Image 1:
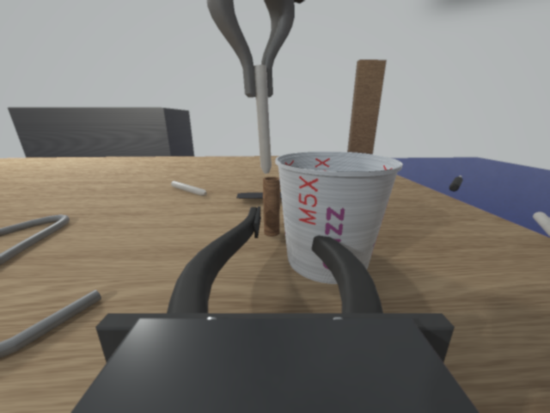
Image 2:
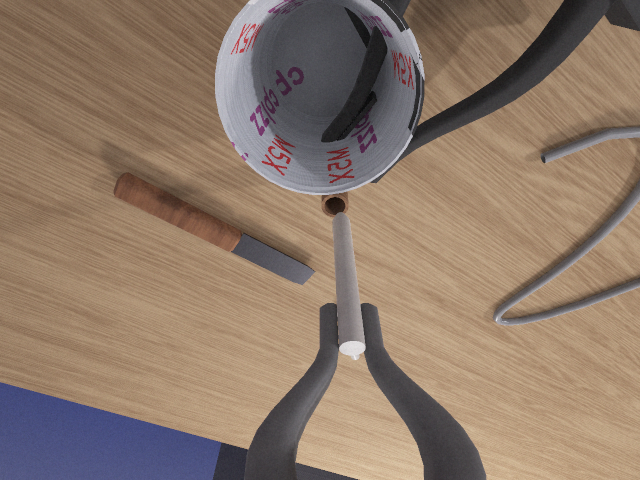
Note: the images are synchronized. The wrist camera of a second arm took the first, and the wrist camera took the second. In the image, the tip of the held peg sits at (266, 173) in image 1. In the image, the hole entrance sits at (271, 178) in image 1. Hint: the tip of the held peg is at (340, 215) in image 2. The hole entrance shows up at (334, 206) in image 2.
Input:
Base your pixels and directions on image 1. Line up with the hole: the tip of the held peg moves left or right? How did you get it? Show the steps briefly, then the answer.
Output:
Tip at (266, 173), hole at (271, 178)
Gap along the axis ≈ 4.4 mm
Pushed straight in, it lands at (266, 178)
Its miss has a component of 4.9 px left
Scale that way ≈ 1.27 px/mm
Offset = 4.9 / 1.27 = 3.9 mm
So: Right
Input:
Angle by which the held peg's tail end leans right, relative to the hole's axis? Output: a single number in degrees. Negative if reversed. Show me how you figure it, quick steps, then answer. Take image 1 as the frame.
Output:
Tip at (266, 173)
50 mm back along its center line: (262, 103)
If it were straight, that would be at (265, 103)
The difference has a component of 3.4 px left
At about 1.41 px/mm, that's 3.4 / 1.41 = 2.4 mm
Its tail end leans asin(2.4 / 50) = 3° that way, so its tip points right
So: -3
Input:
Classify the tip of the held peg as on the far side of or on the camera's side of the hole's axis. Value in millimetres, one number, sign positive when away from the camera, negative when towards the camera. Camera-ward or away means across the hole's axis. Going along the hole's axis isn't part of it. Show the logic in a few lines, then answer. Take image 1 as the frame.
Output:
Image 1: tip at (266, 173), hole at (271, 178)
Image 2: tip at (340, 215), hole at (334, 206)
Let g be the gap along the axis, d the offset away from image 1's camera, and s the offset to the right in image 1
s ≈ -3.9 mm
In image 1 it looks 4.4 mm out along the axis: 0.97 g + 0.24 d = 4.4
In image 2 it looks 2.7 mm across the axis (right is positive): -0.62 d - 0.79 s = 2.7
Solving: g = 4.4 mm, d = 0.6 mm
So: 0.6
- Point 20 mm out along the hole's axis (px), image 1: (271, 152)
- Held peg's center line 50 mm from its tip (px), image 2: (347, 293)
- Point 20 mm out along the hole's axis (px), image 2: (335, 230)
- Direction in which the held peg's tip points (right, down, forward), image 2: [-0.01, -0.65, 0.76]
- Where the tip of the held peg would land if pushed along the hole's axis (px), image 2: (340, 210)
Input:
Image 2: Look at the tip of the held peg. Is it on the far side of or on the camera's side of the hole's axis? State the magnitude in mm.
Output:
Far side, 2.9 mm
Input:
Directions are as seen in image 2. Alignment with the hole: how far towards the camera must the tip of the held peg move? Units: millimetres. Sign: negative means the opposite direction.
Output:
2.9
